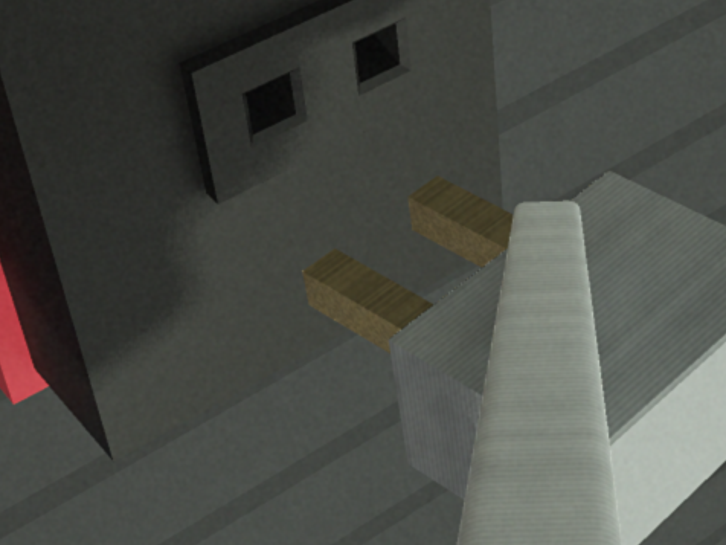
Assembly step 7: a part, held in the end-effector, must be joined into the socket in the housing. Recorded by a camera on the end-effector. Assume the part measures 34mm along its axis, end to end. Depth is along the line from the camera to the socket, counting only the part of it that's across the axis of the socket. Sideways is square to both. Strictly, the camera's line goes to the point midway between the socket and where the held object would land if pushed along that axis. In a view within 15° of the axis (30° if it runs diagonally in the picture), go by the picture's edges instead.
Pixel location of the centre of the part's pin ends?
[374, 238]

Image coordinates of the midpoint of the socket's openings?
[329, 81]

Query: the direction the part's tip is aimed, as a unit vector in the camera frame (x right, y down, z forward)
[-0.75, -0.39, 0.53]

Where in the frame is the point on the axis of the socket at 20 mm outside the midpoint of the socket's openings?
[458, 184]

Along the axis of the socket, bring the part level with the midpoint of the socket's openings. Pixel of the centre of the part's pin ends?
[233, 116]

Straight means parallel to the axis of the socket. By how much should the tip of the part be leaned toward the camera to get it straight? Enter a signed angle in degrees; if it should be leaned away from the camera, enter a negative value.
-3°

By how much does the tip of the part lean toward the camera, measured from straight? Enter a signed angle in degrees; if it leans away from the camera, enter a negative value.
3°

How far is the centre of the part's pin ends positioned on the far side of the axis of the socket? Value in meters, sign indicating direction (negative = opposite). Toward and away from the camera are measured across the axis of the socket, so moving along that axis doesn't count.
-0.0065

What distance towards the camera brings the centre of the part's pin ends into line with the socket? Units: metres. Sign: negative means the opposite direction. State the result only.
-0.0065

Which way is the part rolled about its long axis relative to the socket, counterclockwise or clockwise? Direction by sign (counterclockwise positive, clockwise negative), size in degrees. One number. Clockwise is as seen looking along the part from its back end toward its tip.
0

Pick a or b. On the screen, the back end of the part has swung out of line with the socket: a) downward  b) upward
b

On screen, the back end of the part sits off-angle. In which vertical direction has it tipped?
Up
